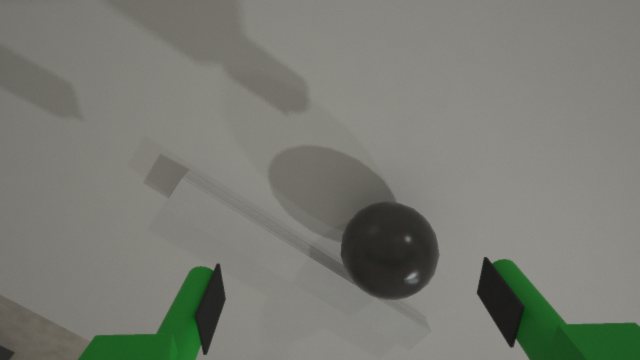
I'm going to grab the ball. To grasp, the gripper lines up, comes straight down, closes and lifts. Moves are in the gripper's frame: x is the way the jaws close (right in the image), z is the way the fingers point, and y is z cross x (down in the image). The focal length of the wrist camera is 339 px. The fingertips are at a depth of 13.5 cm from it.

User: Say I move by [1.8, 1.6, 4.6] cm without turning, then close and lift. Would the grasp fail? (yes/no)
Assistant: no
